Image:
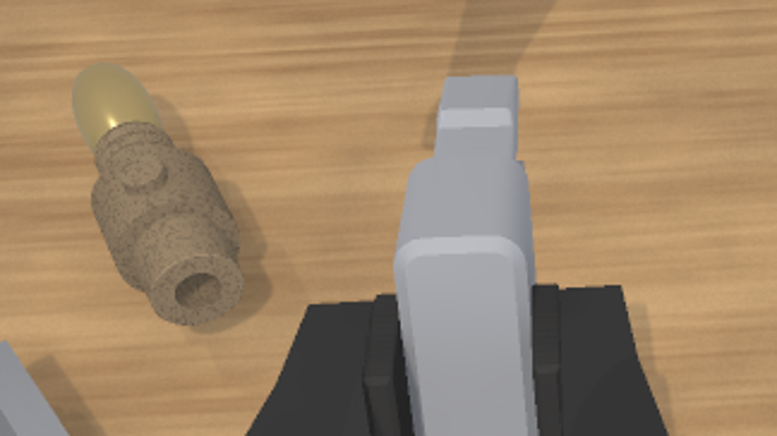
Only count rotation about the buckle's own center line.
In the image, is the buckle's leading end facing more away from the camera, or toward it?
Away
